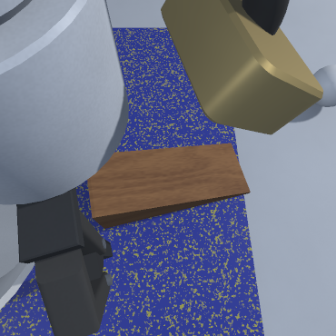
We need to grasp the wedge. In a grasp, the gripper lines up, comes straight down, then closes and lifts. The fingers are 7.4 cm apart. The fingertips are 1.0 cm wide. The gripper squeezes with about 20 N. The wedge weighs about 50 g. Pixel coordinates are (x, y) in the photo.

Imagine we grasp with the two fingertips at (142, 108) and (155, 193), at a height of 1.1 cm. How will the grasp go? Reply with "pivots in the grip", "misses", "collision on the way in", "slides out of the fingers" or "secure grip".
collision on the way in
